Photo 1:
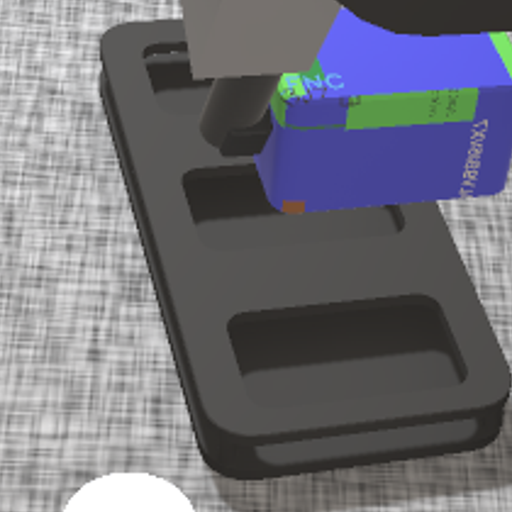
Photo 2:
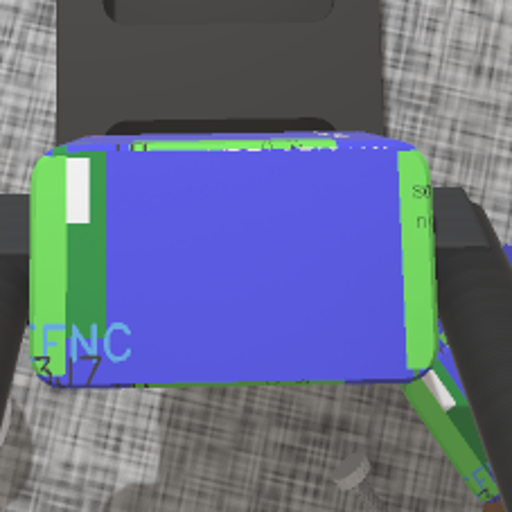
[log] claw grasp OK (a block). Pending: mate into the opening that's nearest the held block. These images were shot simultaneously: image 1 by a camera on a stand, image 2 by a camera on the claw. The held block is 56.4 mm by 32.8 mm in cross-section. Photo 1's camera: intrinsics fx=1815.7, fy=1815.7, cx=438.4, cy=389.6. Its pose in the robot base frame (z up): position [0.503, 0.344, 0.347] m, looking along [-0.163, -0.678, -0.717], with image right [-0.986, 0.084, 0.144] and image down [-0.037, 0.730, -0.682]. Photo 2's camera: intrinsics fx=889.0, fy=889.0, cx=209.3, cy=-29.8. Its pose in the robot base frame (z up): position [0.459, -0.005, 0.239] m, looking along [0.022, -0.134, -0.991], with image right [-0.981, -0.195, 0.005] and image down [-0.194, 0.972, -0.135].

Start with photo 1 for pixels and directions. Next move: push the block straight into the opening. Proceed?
Yes. It's lined up and straight, so slide it straight in.
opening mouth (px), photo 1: [347, 349]
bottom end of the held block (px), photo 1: [375, 160]
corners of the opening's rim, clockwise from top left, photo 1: [222, 314], [435, 291], [473, 384], [252, 411]
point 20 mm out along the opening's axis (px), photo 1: [356, 292]
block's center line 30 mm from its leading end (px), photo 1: [391, 55]
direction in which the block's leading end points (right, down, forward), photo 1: [-0.14, 0.68, 0.71]
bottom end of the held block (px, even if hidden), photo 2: [227, 229]
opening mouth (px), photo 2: [222, 190]
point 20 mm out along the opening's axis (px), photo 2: [223, 200]
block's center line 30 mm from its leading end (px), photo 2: [232, 261]
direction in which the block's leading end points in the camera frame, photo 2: [-0.01, 0.14, 0.99]
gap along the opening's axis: 62.5 mm
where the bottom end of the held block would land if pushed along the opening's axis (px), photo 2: [220, 189]
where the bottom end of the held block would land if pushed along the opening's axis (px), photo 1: [346, 348]
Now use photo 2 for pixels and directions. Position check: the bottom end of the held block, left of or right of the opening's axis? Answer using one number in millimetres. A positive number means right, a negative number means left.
-0.3
